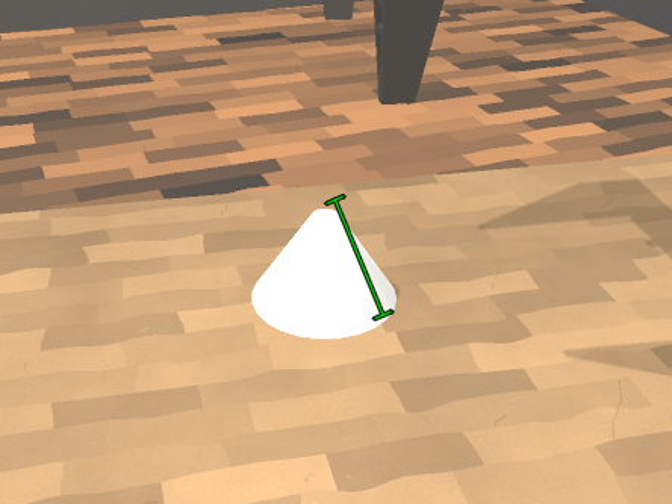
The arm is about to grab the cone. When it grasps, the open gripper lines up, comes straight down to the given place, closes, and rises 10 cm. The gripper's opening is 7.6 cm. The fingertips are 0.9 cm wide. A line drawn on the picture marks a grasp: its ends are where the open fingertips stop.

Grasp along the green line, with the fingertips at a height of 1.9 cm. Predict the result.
It slips out of the fingers as they lift.
